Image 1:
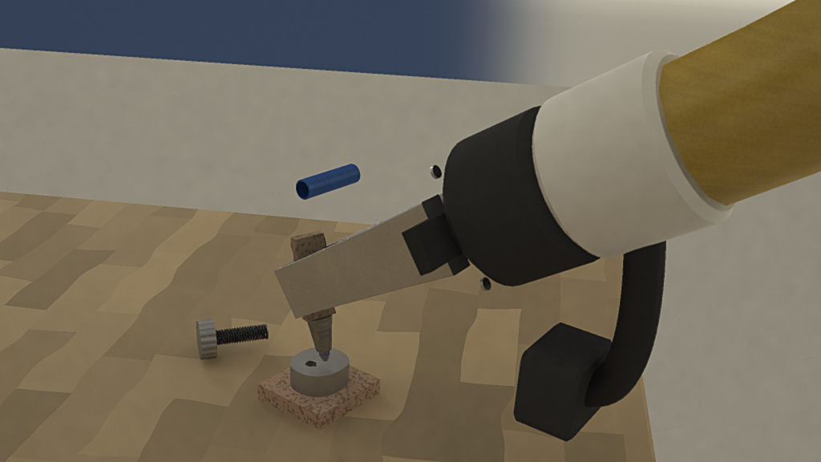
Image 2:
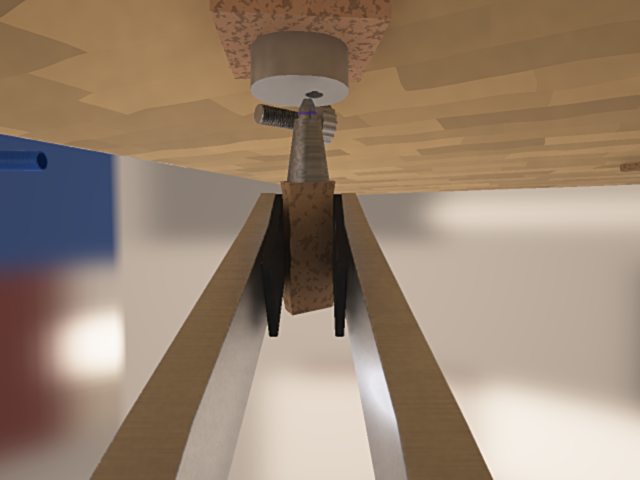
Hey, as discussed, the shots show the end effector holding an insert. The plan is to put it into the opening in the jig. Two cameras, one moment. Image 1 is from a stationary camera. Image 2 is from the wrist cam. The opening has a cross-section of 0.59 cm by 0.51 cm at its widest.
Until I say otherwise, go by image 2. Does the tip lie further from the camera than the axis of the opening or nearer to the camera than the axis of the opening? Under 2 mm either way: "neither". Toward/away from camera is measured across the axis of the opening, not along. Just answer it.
nearer
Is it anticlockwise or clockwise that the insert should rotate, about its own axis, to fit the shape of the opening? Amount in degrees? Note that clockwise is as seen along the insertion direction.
anticlockwise, 24°
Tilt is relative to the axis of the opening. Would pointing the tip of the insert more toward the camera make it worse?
Yes
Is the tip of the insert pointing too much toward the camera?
Yes
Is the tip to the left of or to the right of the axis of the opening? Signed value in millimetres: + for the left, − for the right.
2
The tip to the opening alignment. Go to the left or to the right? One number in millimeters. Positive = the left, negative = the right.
-2
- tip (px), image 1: [325, 360]
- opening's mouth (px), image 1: [310, 363]
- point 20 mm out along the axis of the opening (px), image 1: [310, 323]
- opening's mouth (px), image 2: [314, 95]
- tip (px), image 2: [307, 99]
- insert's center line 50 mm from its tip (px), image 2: [308, 280]
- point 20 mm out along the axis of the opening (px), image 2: [314, 167]
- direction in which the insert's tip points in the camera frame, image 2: [0.00, -0.98, -0.22]
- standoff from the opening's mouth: 3 mm
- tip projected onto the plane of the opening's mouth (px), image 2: [307, 86]
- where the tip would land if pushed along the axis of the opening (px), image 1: [325, 366]
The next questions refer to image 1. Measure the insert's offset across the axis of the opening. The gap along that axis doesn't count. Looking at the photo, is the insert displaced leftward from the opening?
No
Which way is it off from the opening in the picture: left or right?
Right
